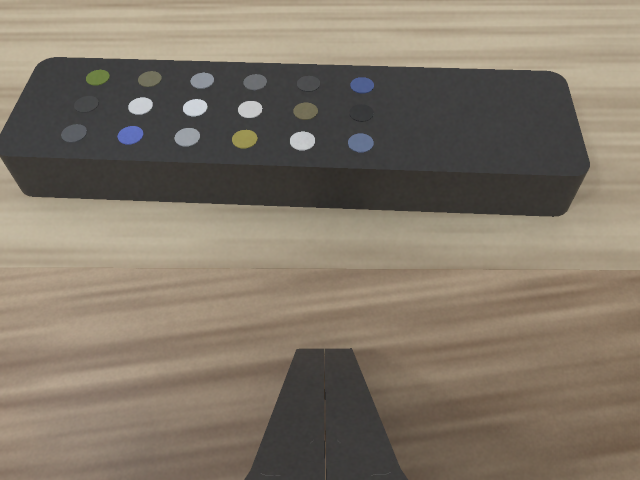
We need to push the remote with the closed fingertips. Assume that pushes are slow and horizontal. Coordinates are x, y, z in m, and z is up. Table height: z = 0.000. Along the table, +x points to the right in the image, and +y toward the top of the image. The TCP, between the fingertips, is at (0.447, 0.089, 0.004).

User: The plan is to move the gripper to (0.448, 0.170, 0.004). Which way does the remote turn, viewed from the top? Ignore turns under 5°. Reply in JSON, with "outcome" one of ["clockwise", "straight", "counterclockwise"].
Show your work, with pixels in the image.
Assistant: The push goes from (324, 362) to (325, 122).
In the image, it goes mostly up.
The center of mass is at (293, 132). Projected to the push's height, it's at (293, 142).
The push's line passes right of the center of mass.
Pushing up, right of the center of mass, turns it counterclockwise.
Answer: {"outcome": "counterclockwise"}
